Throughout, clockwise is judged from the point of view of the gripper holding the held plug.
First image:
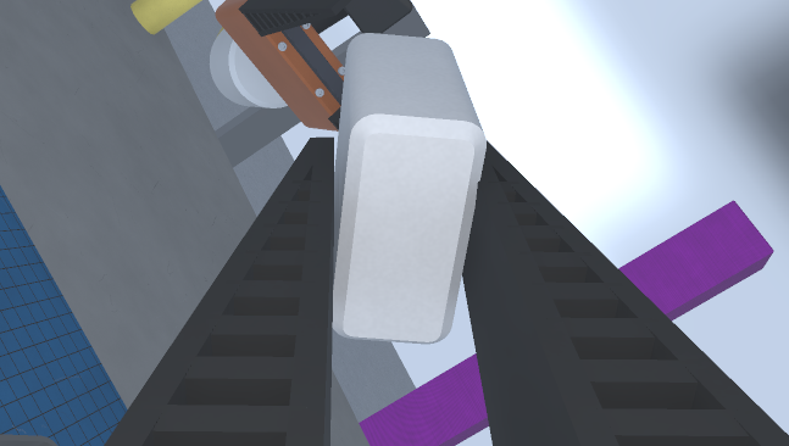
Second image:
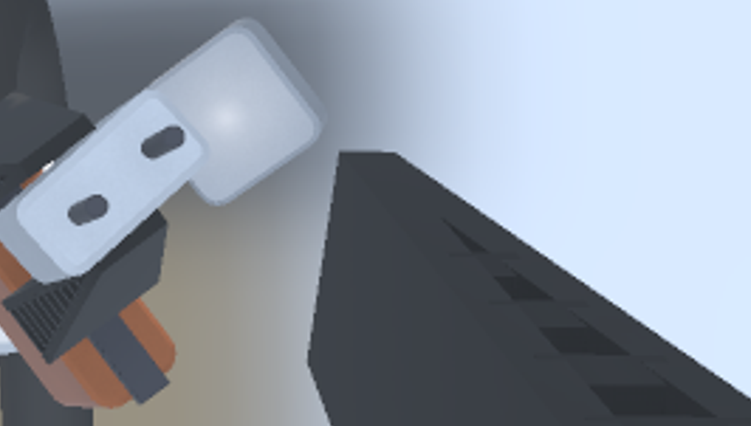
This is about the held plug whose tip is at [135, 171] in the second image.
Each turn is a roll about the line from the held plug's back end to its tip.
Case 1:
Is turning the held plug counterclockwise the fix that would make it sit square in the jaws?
yes
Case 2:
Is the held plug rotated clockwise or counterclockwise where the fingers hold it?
clockwise
